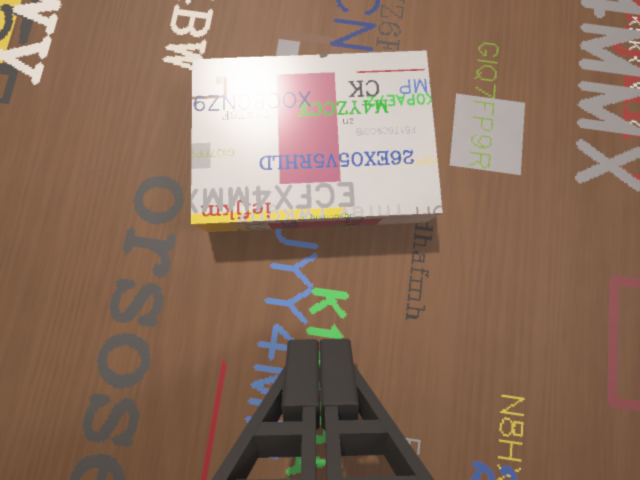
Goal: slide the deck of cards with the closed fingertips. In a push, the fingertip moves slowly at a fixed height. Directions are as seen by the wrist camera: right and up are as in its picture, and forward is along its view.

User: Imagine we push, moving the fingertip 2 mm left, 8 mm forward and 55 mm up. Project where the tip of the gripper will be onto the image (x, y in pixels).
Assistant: (312, 188)

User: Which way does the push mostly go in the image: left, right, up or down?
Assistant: up

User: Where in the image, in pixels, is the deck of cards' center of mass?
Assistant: (313, 144)

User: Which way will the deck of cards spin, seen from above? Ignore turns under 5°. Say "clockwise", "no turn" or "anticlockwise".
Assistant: no turn

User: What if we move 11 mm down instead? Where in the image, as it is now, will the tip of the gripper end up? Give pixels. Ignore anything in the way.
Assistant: (319, 384)

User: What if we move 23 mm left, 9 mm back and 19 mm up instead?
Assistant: (243, 297)
